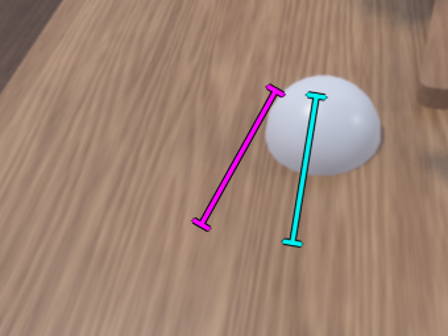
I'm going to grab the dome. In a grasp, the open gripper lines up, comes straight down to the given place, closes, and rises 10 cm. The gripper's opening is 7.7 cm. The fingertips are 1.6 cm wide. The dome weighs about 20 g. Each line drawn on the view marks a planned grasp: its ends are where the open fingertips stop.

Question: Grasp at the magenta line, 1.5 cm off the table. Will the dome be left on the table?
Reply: Yes.
